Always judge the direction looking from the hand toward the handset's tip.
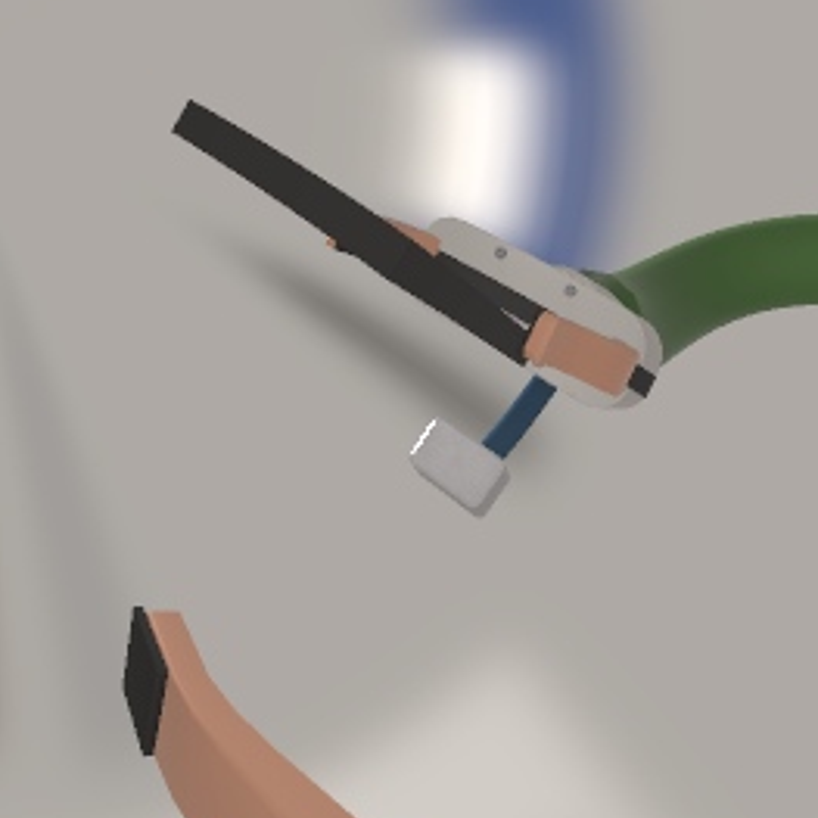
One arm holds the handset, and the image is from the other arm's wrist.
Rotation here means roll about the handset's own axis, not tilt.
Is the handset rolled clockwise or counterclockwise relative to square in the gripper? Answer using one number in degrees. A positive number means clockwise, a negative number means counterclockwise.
-8
